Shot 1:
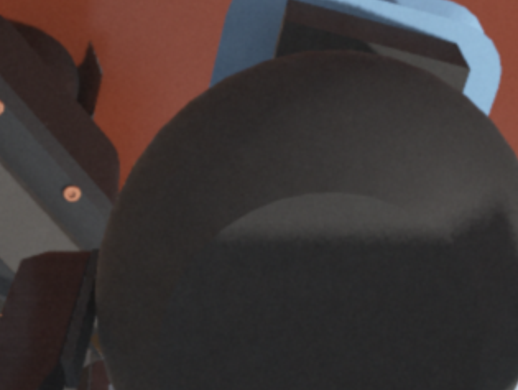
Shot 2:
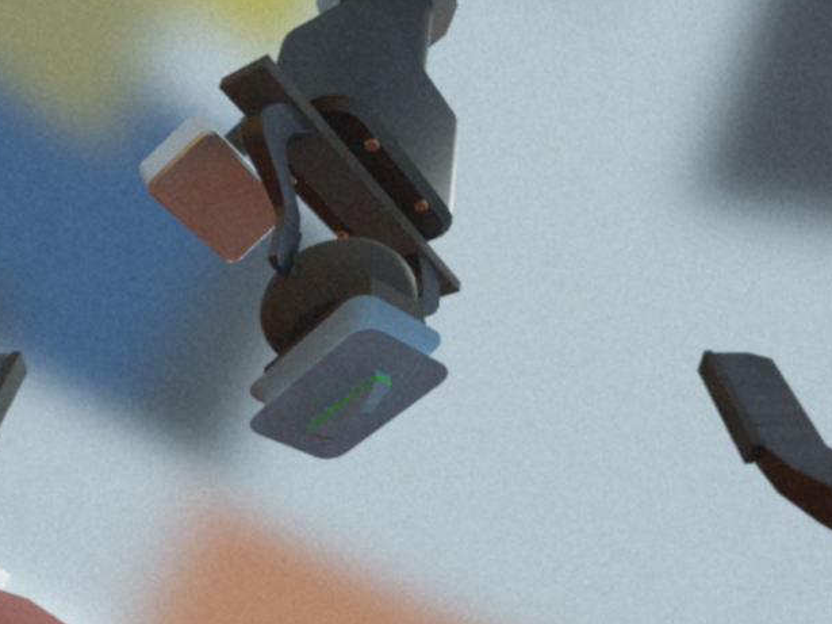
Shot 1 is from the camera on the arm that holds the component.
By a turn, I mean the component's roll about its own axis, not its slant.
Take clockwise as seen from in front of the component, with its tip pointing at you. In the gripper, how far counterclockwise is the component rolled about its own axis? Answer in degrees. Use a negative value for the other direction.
15

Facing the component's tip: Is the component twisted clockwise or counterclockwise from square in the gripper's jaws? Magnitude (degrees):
counterclockwise, 15 degrees
